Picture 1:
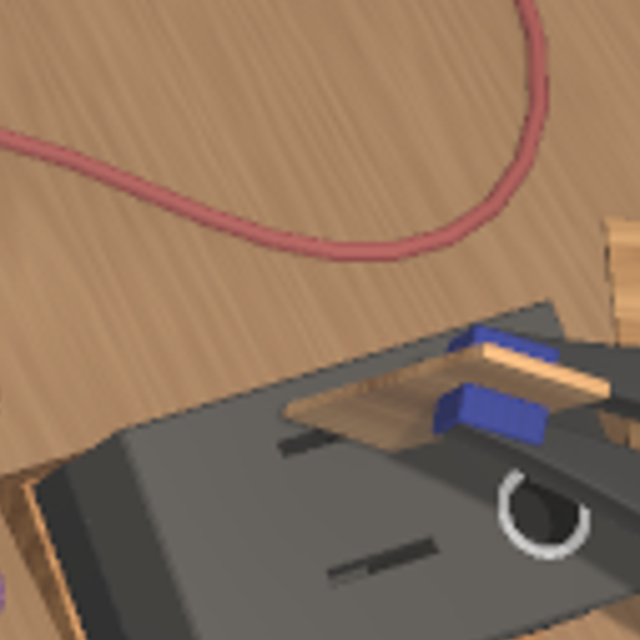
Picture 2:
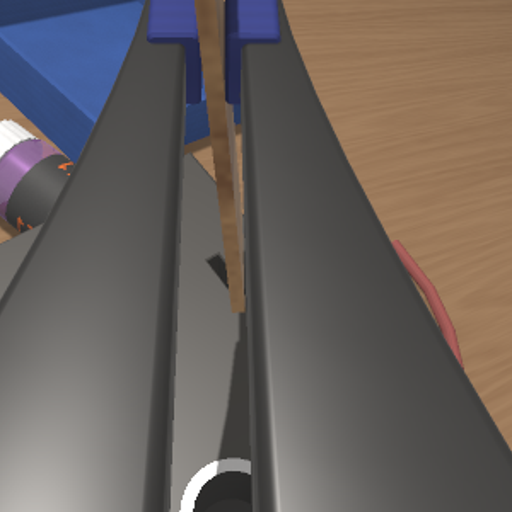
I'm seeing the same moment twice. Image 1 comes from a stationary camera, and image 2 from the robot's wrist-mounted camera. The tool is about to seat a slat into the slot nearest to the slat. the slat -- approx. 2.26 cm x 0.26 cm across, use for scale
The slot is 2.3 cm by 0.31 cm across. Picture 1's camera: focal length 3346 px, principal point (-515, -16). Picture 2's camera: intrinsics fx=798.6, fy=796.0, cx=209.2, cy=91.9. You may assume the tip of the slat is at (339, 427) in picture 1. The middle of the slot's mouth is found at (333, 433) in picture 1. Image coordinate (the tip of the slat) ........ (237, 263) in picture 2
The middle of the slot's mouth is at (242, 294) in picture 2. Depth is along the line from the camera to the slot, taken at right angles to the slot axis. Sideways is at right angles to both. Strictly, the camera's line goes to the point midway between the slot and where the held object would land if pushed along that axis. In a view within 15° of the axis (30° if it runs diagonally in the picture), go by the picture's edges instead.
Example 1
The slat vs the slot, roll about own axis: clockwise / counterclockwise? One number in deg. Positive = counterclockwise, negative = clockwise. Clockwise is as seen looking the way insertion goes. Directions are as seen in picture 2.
-33

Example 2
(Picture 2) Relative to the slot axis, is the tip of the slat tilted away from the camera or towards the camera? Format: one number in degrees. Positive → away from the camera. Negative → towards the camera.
3

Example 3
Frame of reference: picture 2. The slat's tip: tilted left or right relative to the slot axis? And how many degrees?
4° right

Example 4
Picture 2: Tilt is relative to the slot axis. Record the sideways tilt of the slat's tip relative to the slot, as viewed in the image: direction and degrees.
Right, 4°

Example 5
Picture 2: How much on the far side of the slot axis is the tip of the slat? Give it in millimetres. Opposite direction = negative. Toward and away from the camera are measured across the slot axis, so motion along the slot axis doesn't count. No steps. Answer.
2

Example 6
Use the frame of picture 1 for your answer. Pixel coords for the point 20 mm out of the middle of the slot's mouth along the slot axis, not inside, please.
(369, 413)

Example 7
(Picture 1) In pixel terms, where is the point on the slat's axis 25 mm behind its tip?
(389, 413)

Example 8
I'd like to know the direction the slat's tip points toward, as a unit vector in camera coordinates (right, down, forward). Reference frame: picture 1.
[-0.13, 0.23, 0.96]

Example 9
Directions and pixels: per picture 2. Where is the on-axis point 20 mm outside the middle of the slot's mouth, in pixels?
(244, 239)

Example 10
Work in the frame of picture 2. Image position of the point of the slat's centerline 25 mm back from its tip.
(230, 192)

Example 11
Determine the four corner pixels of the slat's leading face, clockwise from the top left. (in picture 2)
(230, 218), (242, 217), (245, 312), (231, 313)

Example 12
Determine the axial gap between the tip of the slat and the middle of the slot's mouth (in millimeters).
9

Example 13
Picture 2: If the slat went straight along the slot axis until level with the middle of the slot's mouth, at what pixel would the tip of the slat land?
(236, 287)

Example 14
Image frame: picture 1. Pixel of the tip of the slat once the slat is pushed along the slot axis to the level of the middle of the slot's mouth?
(323, 436)

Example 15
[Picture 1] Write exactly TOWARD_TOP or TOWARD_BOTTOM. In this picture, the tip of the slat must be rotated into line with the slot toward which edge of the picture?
TOWARD_BOTTOM
